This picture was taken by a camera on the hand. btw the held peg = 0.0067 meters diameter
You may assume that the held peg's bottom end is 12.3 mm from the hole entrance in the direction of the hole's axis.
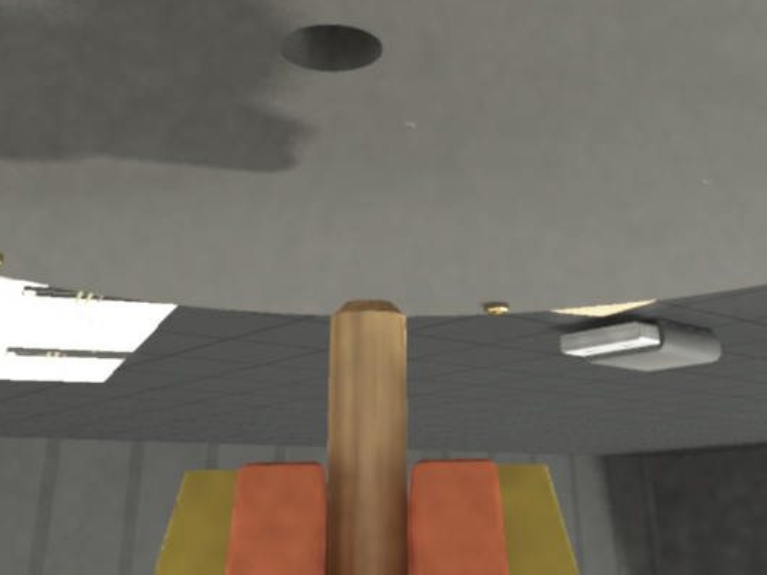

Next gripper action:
Swing the held peg's tail end 2° toward the camera, pivoting on its tip. Shift the held peg 0.31 cm left and 2.60 cm toward the camera. Then push it straight in.
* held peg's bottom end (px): (368, 303)
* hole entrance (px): (331, 49)
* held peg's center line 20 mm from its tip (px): (366, 557)
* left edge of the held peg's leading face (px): (344, 303)
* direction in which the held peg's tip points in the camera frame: [-0.02, -0.91, 0.42]
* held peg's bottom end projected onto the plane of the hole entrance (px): (368, 173)
